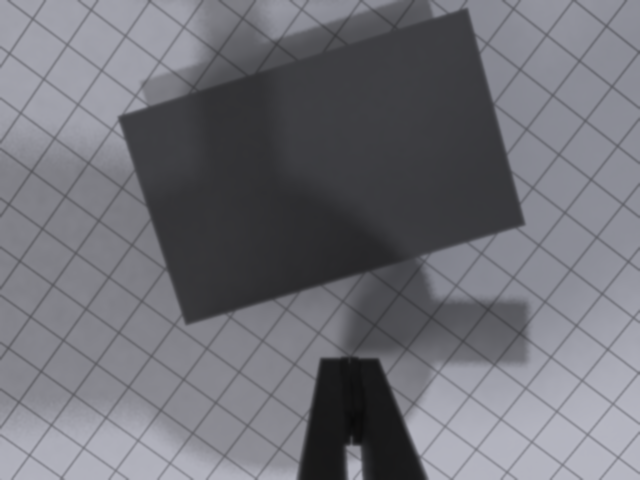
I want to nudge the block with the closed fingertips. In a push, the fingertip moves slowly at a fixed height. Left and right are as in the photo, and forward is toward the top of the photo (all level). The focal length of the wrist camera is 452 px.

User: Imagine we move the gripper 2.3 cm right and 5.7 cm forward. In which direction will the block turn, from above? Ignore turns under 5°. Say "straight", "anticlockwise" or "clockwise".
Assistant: anticlockwise
